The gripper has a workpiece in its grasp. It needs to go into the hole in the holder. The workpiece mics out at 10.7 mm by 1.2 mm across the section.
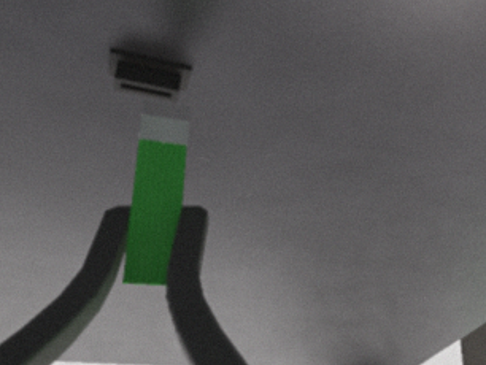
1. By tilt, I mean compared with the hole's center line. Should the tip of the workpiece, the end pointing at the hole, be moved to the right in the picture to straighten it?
Yes
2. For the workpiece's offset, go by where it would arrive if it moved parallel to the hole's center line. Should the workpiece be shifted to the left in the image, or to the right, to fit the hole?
It should be shifted to the left.
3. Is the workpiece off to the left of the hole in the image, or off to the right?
It's off to the right.
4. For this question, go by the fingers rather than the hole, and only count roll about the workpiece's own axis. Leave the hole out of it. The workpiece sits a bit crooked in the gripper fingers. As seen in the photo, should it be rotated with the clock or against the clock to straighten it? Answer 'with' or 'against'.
against
